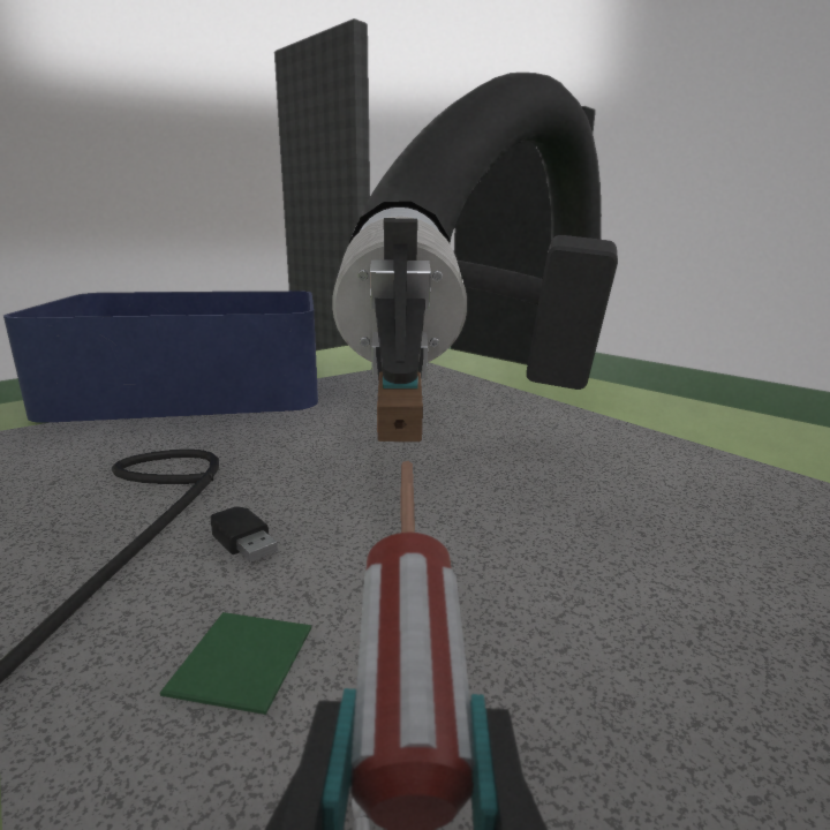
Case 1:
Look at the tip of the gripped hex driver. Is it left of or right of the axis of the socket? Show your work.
Tip at (406, 464), socket at (399, 424)
Gap along the axis ≈ 25.2 mm
Pushed straight in, it lands at (405, 416)
Its miss has a component of 6.2 px right
Scale that way ≈ 3.08 px/mm
Offset = 6.2 / 3.08 = 2.0 mm
=> Right
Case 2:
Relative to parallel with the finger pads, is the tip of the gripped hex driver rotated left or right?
Left
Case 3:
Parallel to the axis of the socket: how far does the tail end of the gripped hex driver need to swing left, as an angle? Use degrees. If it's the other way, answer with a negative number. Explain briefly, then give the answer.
Tip at (406, 464)
50 mm back along its center line: (409, 615)
If it were straight, that would be at (409, 615)
The difference has a component of 0.0 px left
At about 4.88 px/mm, that's 0.0 / 4.88 = 0.0 mm
Its tail end leans asin(0.0 / 50) = 0° that way
=> 0
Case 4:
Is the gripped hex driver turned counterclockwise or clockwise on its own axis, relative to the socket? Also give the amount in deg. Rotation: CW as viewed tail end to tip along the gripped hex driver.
Hard to tell from this view: probably between 6° clockwise and 25° counterclockwise. A closer look or another angle would help.
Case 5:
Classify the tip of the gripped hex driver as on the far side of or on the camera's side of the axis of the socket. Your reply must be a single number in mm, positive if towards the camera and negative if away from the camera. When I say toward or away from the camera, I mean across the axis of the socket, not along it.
3.0
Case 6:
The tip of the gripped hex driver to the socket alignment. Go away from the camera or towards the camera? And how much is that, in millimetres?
3.0 mm away
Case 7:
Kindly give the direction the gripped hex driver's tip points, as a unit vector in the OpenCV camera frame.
[-0.02, -0.54, 0.84]
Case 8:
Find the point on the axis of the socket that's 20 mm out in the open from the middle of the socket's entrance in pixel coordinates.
(399, 462)
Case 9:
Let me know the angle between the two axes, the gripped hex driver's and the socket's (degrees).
0
